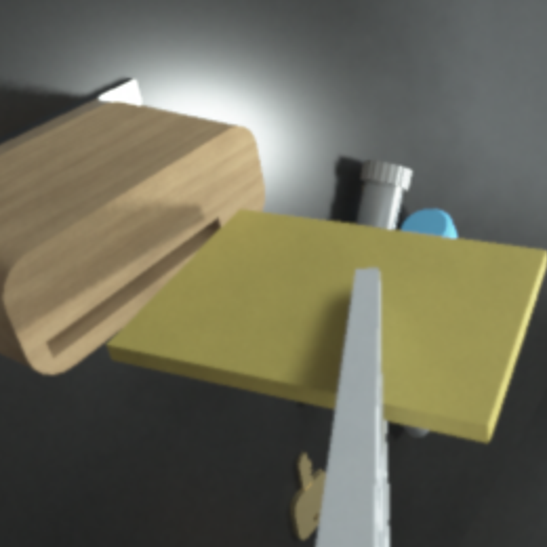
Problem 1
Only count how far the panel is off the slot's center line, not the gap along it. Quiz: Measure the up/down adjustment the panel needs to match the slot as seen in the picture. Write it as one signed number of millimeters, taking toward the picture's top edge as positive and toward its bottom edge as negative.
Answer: -4.2 mm

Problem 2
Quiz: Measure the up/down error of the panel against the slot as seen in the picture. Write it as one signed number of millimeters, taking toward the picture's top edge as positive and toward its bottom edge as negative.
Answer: +4.2 mm

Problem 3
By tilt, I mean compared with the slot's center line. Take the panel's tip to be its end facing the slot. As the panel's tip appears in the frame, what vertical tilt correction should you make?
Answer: Tip tilted up

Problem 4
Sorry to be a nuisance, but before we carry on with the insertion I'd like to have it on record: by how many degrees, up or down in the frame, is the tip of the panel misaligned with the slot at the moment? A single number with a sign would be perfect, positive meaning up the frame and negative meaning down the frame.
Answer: -8°

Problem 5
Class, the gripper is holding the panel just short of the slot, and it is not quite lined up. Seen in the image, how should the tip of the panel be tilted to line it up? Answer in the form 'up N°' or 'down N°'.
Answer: up 8°

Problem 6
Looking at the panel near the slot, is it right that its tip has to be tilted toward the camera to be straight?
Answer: No
